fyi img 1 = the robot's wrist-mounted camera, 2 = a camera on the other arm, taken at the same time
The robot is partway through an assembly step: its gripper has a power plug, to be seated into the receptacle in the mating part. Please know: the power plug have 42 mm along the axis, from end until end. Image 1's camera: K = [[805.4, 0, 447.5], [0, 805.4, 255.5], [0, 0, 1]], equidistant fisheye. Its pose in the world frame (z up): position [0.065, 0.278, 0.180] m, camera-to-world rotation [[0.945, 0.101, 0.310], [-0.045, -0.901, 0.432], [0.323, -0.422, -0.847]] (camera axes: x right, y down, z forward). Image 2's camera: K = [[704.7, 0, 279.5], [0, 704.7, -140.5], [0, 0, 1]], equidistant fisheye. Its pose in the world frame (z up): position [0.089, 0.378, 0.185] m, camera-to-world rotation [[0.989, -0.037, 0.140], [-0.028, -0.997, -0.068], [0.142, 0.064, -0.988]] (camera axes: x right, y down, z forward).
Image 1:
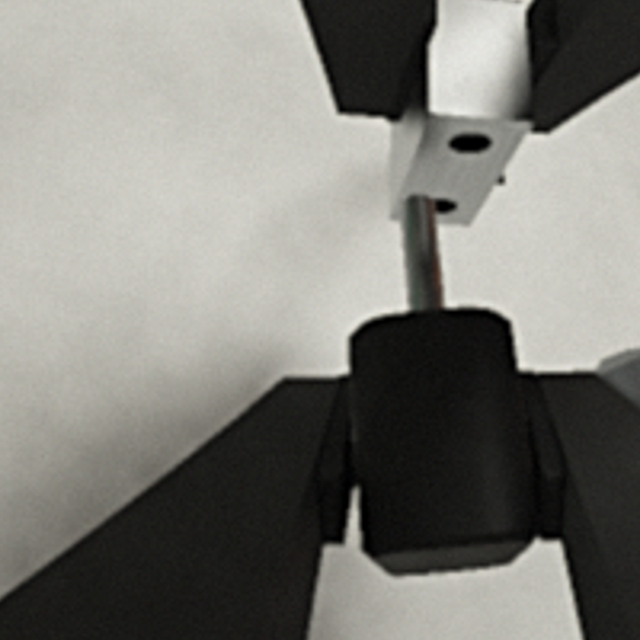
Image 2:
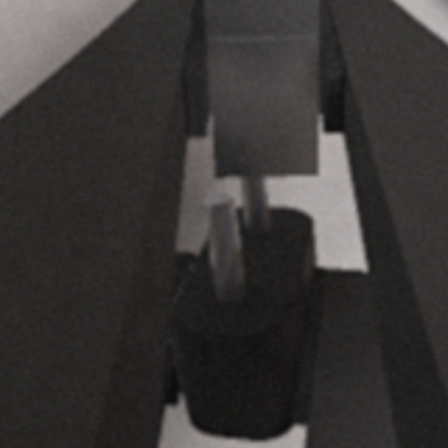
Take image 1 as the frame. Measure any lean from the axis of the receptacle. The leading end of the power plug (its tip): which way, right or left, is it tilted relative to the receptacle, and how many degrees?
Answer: Left, 5°
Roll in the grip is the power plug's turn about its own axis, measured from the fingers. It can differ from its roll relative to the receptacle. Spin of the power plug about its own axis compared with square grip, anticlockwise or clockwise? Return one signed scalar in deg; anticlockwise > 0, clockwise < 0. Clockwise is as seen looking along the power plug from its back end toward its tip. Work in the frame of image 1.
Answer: 0
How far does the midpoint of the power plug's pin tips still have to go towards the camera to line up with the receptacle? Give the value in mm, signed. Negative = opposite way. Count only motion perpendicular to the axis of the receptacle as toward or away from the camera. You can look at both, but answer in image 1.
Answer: -0.5
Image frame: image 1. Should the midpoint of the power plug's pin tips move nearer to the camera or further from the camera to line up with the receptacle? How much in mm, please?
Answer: further, 0.5 mm
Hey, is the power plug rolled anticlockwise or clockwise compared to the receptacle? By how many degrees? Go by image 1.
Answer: anticlockwise, 12 degrees
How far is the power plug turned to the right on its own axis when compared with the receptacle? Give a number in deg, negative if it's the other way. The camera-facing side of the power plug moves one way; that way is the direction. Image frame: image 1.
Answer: -12
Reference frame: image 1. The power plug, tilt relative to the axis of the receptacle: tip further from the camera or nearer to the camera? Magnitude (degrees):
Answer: further, 5 degrees
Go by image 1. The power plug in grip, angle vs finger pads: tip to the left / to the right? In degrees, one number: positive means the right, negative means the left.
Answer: -4
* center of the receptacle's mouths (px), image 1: (453,177)
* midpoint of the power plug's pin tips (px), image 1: (418,237)
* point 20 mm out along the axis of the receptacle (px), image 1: (456,318)
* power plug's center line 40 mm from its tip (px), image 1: (449,547)
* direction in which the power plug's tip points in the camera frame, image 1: [-0.10, -0.89, 0.44]
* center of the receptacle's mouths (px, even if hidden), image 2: (264,117)
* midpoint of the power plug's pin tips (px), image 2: (234,167)
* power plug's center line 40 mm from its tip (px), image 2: (259,359)
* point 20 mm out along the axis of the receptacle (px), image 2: (268,225)
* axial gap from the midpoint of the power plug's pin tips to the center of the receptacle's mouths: 9.0 mm
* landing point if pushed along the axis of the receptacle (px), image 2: (232,116)
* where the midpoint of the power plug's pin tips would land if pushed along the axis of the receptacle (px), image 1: (418,176)
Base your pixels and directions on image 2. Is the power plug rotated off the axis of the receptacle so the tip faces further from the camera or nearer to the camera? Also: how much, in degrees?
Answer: further, 6 degrees
